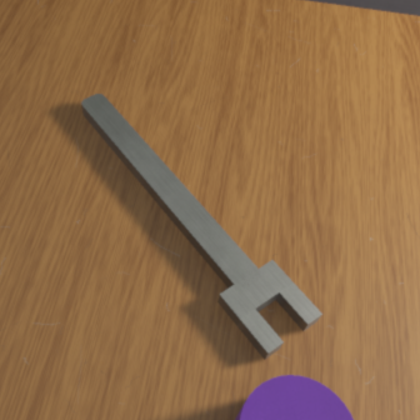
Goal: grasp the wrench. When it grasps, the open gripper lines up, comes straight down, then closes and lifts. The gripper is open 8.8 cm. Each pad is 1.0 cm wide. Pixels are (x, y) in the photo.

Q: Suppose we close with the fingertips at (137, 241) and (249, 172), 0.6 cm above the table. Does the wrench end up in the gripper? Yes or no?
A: Yes
